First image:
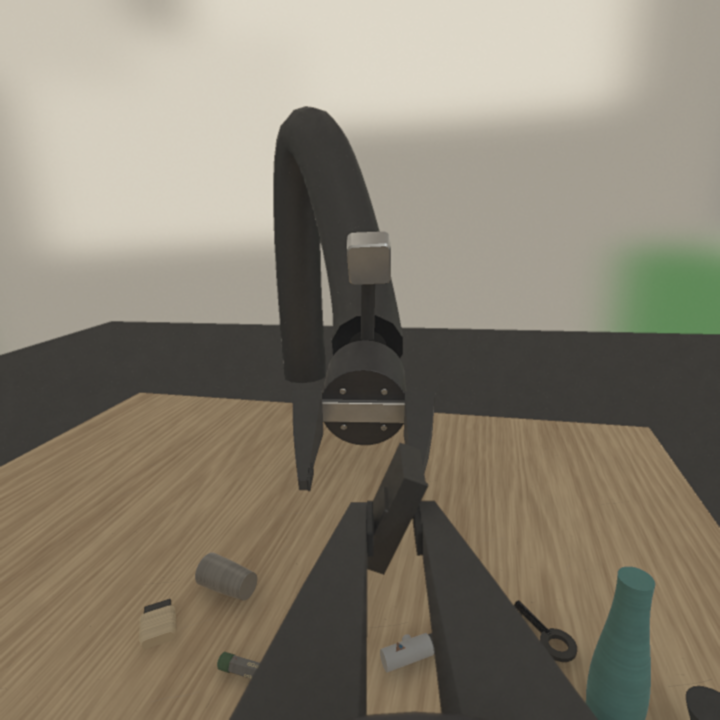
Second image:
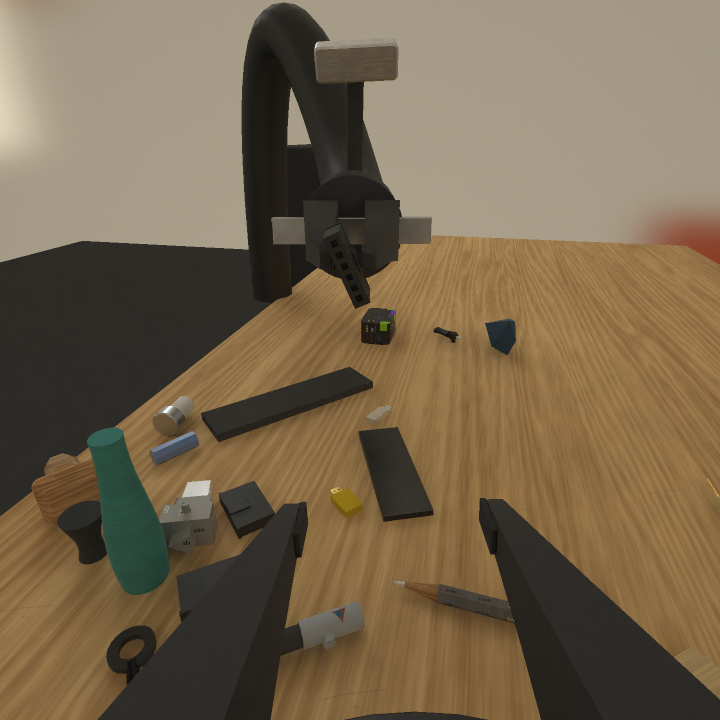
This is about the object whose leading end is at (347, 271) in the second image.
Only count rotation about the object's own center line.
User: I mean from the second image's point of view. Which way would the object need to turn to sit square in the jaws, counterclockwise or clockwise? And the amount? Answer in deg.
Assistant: Clockwise, 23°

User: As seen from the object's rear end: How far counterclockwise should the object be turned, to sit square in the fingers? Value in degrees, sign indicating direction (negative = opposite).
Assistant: 23

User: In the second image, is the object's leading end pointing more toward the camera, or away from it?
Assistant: Toward

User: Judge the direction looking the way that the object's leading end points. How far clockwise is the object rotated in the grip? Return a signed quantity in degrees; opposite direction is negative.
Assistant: 23

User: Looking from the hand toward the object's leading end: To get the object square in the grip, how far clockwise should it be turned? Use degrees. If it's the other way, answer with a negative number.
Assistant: -23
